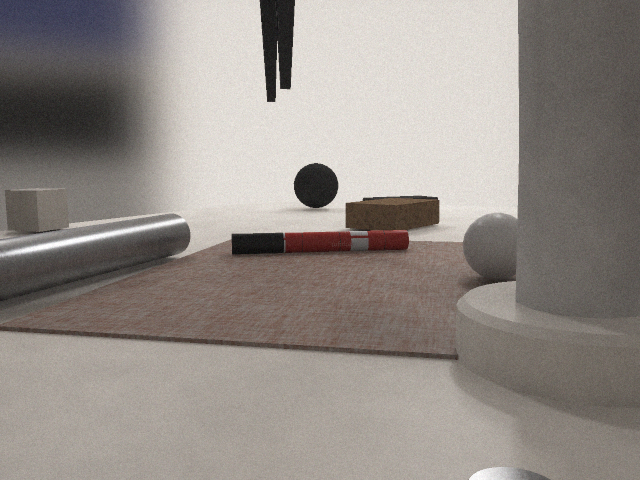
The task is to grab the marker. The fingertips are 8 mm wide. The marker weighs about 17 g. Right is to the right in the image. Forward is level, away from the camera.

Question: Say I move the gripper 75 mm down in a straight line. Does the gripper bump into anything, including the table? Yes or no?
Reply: No
